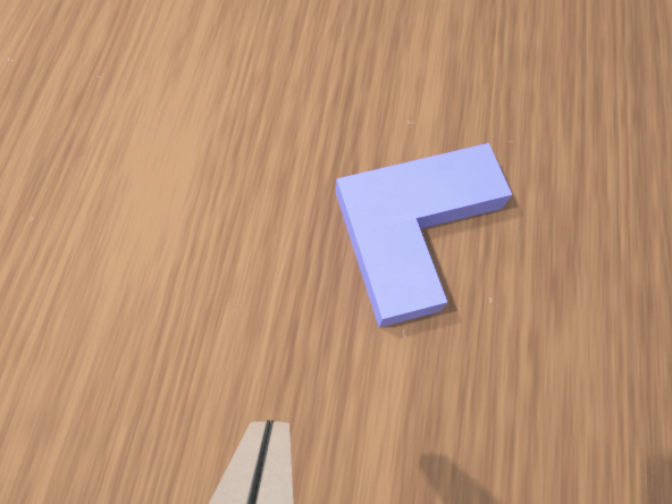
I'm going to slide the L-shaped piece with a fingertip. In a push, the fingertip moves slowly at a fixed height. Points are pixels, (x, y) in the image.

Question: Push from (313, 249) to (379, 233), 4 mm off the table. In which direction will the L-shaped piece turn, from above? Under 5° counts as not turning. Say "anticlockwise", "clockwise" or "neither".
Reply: neither
